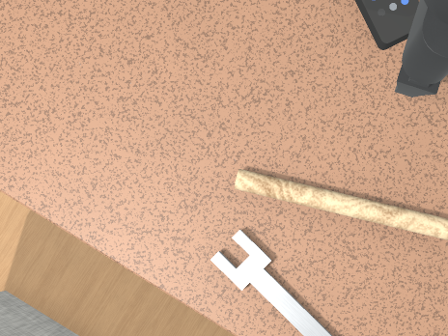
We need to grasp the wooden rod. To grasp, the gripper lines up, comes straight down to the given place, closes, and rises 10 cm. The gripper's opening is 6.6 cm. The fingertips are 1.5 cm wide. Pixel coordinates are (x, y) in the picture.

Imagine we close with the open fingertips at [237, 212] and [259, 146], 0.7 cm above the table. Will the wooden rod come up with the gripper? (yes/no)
yes
